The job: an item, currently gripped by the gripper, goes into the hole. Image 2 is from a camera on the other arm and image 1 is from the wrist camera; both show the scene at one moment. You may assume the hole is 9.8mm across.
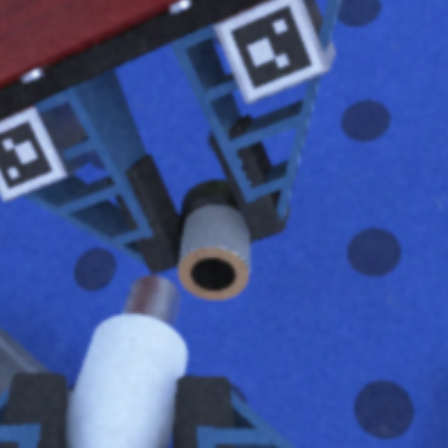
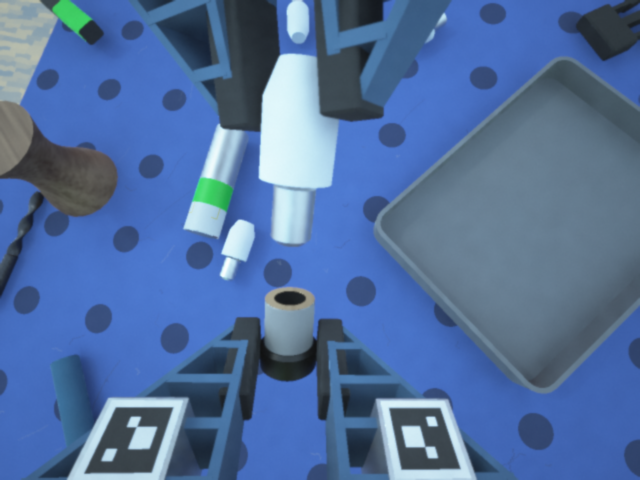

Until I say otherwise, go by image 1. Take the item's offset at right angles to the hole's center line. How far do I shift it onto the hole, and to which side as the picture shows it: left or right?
10 mm to the right
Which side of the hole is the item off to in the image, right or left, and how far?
Left, 10 mm
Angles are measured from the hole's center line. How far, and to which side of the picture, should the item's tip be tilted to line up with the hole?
4° to the left
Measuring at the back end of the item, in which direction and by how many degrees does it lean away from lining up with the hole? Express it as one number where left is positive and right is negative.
+4°
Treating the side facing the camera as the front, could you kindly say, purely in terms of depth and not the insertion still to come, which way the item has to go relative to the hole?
Toward the back
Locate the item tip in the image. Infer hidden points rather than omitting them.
[156, 290]
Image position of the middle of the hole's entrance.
[213, 274]
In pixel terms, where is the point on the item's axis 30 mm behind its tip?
[116, 433]
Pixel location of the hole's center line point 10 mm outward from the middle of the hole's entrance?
[210, 307]
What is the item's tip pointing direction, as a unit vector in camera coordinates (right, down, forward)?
[0.16, -0.57, 0.80]
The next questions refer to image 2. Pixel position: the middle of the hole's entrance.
[290, 298]
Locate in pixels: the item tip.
[290, 242]
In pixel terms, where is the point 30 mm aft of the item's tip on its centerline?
[302, 98]
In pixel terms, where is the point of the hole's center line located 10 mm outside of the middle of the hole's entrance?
[291, 267]
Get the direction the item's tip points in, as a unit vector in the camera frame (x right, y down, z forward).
[-0.11, 0.94, 0.33]
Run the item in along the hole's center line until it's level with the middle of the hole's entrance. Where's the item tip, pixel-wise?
[287, 333]
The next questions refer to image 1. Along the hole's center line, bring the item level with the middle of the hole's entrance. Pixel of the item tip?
[171, 208]
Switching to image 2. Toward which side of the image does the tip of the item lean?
Left
